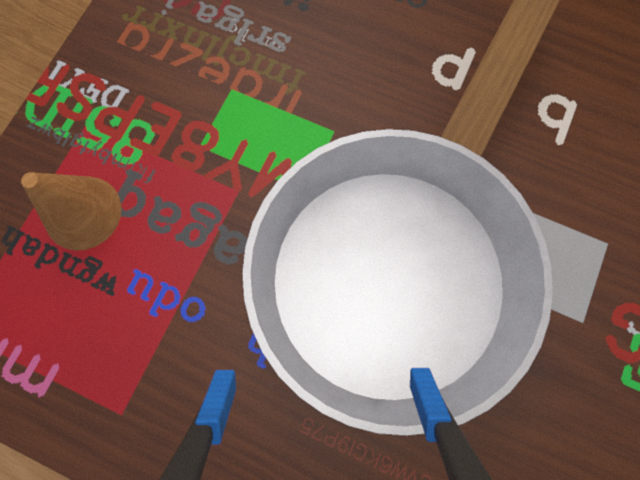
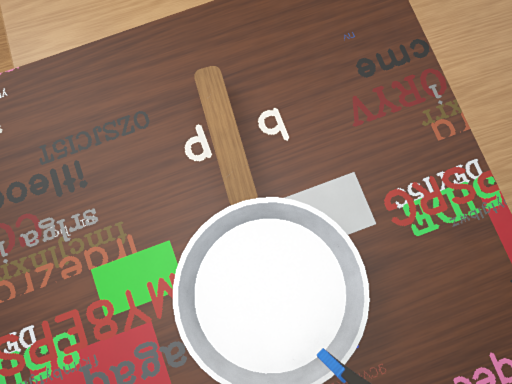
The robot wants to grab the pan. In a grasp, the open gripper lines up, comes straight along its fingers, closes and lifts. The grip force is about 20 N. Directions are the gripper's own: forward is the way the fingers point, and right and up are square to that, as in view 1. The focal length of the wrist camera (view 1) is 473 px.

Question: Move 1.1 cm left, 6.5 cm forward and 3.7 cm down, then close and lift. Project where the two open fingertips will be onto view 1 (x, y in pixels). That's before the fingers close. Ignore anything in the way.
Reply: (241, 372) and (357, 371)

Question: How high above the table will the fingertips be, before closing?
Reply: 2.1 cm

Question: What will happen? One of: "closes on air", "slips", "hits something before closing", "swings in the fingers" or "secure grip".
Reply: swings in the fingers

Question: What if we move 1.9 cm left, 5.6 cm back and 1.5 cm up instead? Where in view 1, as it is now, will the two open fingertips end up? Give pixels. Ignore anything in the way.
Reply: (77, 476) and (364, 472)

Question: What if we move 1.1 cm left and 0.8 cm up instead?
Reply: (198, 357) and (375, 355)
